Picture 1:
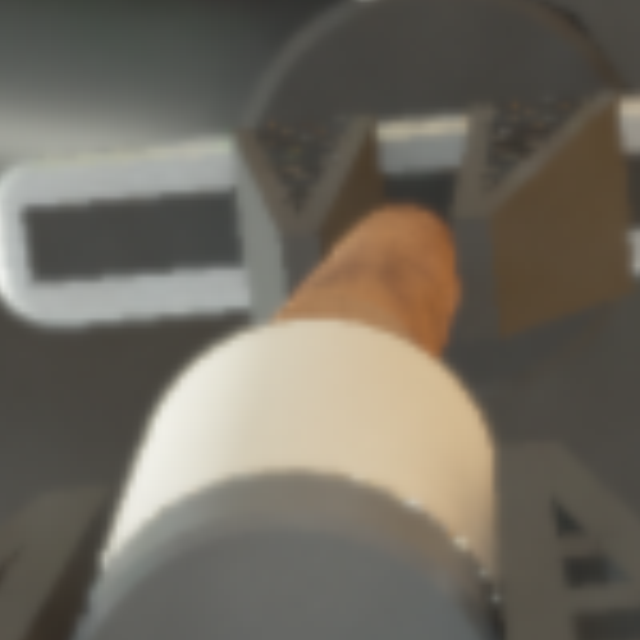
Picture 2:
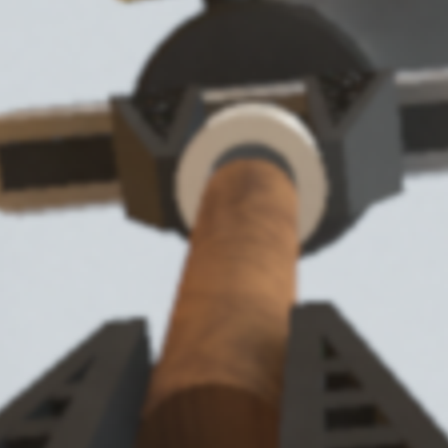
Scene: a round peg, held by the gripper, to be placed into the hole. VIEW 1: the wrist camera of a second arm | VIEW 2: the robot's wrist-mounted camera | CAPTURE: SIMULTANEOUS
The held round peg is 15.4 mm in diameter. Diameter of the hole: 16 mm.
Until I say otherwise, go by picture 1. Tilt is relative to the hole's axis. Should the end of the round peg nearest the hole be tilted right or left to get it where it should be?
right
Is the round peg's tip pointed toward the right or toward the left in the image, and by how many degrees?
Toward the left, 4°
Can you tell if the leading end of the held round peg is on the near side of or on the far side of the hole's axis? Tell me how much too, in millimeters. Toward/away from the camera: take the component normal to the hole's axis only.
far side, 0.2 mm
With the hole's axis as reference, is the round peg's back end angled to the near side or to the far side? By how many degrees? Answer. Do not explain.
far side, 7°
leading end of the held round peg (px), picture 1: (336, 384)
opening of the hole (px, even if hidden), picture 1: (321, 489)
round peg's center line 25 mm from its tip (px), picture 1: (359, 343)
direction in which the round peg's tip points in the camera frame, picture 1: [0.01, 0.21, -0.98]
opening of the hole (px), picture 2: (251, 188)
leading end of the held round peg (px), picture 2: (249, 207)
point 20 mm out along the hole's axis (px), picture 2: (250, 200)
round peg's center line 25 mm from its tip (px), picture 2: (243, 253)
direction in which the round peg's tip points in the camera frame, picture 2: [-0.06, -0.37, 0.93]
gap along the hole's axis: 27.6 mm
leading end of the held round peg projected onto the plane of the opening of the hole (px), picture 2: (251, 189)
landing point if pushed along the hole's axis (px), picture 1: (321, 492)
